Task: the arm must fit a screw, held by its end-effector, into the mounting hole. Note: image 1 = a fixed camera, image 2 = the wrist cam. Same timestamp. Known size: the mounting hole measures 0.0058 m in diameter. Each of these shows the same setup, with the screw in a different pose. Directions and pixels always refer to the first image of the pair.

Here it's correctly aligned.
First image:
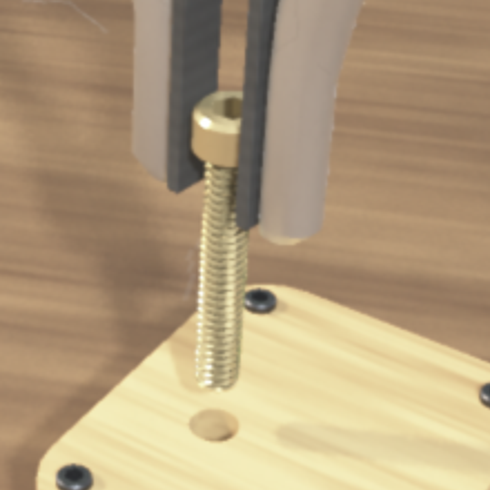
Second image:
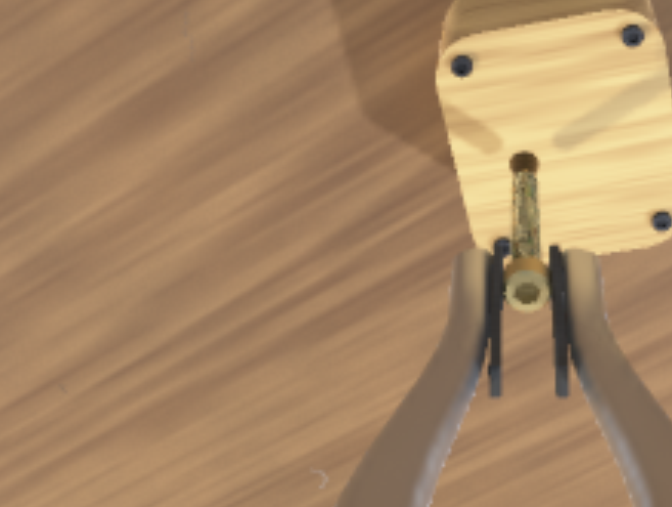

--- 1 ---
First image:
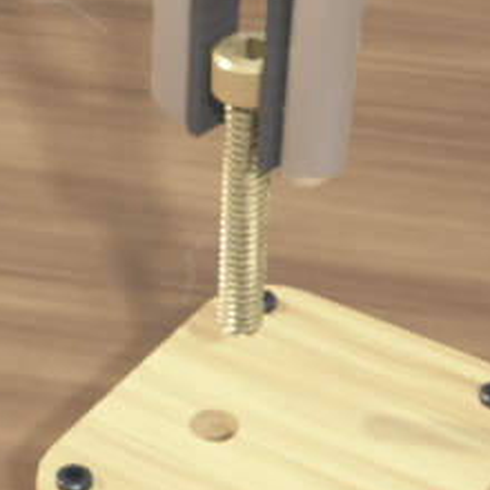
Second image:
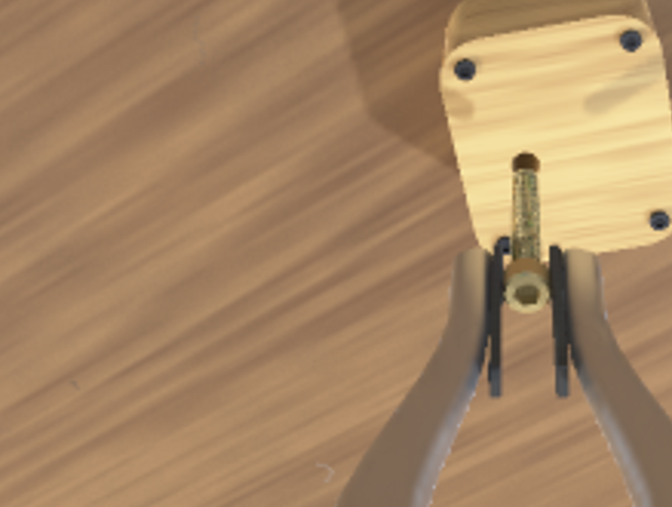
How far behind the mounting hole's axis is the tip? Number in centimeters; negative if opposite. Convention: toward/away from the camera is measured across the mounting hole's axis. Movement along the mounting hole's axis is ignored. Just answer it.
+0.30

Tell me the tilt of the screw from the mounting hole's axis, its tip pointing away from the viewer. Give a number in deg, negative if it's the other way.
+1

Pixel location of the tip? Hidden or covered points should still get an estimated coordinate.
[240, 326]

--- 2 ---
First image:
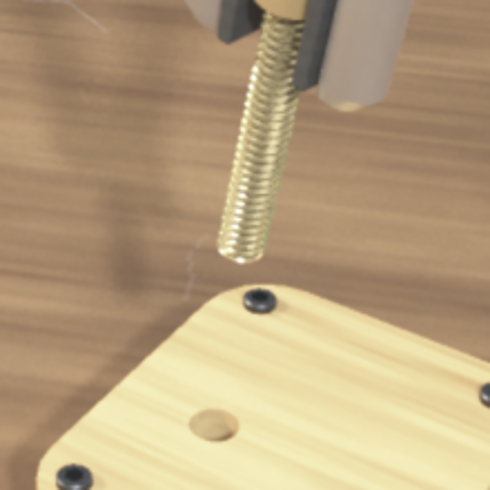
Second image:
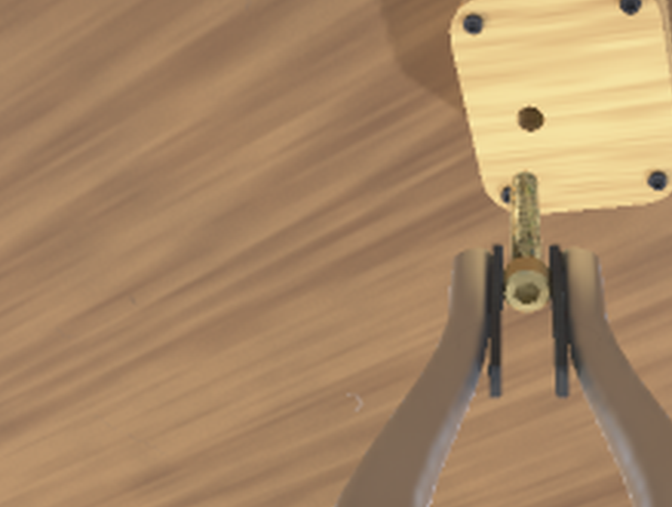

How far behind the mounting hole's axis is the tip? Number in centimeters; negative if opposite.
-0.13

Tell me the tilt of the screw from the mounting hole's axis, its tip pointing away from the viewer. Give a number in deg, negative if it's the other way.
+4

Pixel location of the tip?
[240, 248]

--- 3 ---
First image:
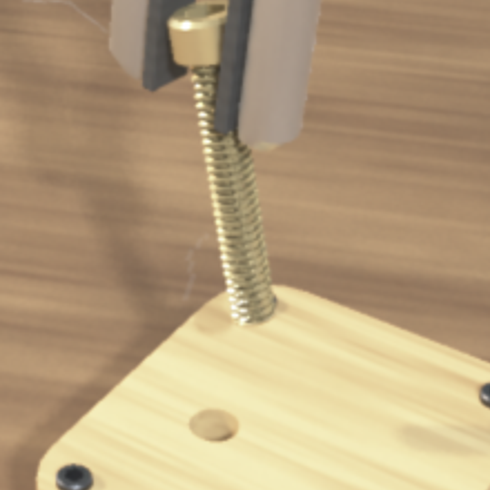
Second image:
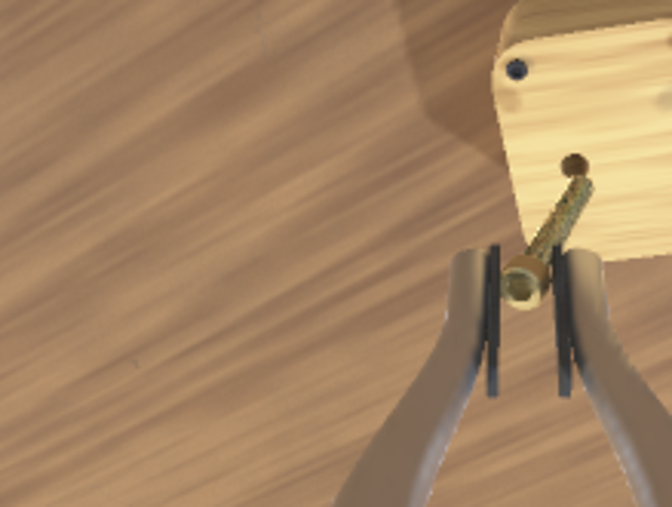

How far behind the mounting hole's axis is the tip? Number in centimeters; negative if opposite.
+0.19

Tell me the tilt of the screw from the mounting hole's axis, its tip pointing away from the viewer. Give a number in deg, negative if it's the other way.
-10

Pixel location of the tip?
[254, 316]

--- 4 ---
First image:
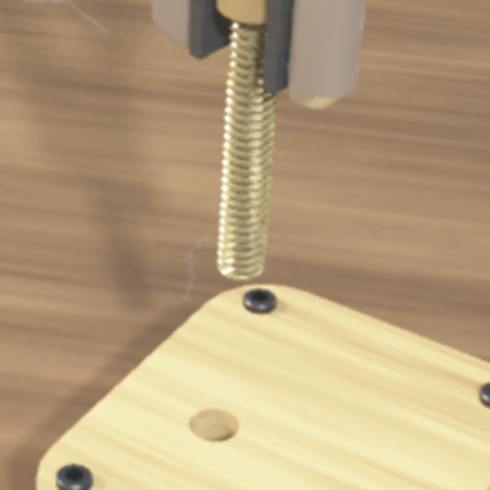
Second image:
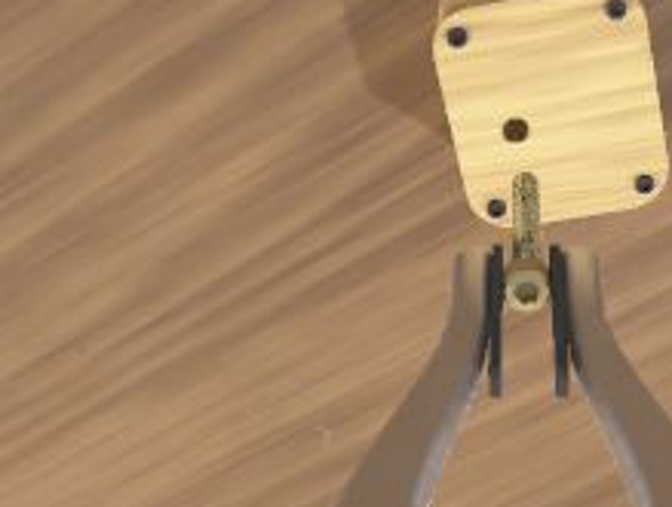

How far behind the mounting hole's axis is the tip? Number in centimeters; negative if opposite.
-0.06

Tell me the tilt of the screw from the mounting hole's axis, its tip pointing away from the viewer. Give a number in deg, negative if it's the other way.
0

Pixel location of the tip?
[240, 267]
